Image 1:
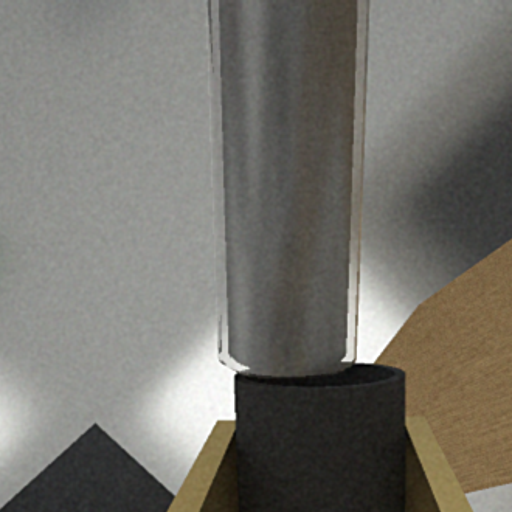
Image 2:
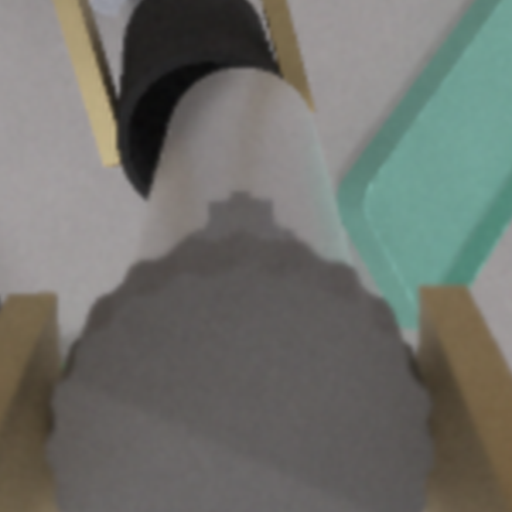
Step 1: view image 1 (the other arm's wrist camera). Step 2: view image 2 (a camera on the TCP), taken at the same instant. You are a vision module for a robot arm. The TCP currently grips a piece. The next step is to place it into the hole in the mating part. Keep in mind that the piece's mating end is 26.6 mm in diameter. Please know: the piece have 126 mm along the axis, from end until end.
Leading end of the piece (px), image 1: (287, 361)
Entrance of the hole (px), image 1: (319, 373)
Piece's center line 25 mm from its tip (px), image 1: (288, 228)
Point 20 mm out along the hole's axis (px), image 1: (317, 267)
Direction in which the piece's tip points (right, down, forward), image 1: [-0.02, 0.96, 0.29]
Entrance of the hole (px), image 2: (206, 138)
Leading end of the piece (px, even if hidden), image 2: (242, 140)
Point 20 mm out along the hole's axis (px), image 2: (212, 177)
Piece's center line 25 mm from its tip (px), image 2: (241, 172)
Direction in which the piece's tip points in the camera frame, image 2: [0.00, -0.23, 0.97]
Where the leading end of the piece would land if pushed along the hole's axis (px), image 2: (241, 136)
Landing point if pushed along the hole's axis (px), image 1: (288, 372)

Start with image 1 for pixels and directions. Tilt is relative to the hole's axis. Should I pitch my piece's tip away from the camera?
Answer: No.

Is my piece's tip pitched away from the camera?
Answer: Yes.

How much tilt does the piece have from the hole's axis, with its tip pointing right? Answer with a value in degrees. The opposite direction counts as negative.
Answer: -2

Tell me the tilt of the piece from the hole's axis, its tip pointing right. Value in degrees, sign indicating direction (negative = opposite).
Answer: -2

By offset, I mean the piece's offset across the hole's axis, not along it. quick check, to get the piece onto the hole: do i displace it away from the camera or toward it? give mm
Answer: toward the camera, 1.5 mm

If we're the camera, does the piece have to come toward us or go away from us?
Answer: toward us

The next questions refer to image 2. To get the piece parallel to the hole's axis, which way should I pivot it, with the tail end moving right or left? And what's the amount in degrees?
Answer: 3° right
